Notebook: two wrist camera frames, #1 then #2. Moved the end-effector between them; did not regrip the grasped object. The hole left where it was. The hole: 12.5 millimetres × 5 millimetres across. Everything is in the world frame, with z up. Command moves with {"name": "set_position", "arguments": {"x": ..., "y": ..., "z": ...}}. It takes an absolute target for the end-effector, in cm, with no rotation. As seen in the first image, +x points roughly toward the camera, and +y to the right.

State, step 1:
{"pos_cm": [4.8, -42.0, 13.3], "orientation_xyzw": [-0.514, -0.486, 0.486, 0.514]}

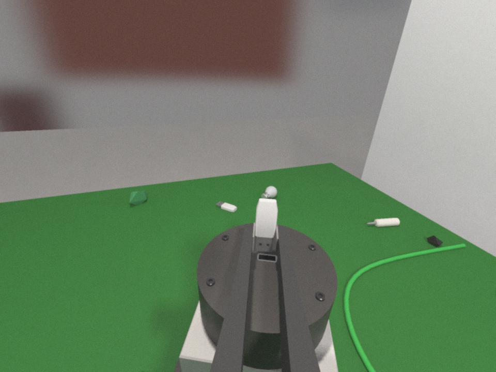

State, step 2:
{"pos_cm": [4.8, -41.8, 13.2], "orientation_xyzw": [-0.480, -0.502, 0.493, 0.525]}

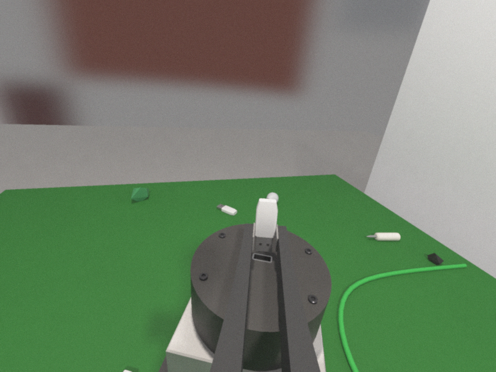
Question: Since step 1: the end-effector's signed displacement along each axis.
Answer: [0.0, 0.2, -0.1]
